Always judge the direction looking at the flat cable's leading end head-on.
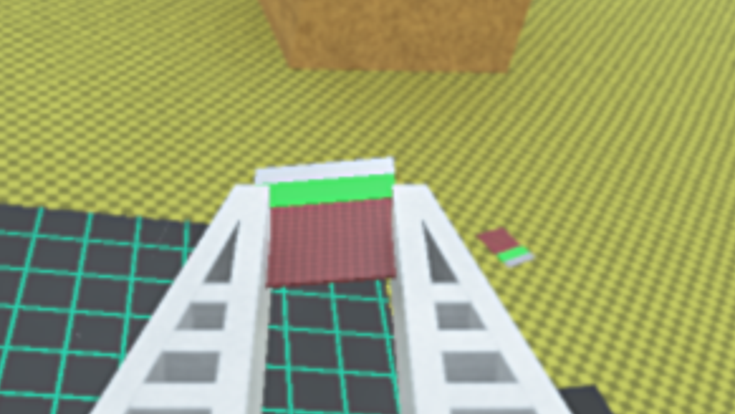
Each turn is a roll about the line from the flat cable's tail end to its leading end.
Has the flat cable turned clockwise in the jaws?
Yes

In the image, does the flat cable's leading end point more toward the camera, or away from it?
Away

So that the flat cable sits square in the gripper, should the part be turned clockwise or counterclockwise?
Counterclockwise
